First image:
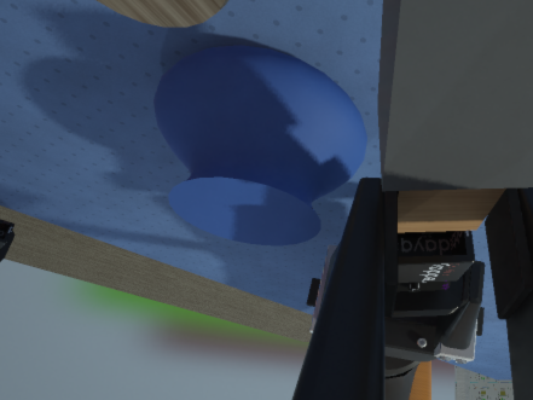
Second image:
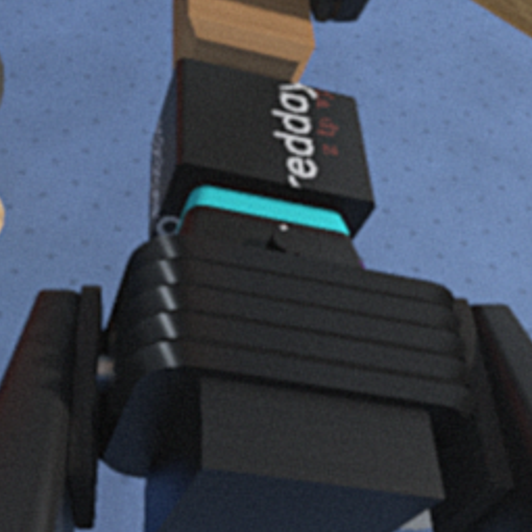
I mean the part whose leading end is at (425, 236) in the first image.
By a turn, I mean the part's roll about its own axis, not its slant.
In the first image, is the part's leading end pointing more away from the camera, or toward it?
toward

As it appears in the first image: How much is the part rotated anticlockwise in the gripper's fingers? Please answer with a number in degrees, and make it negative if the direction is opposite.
12
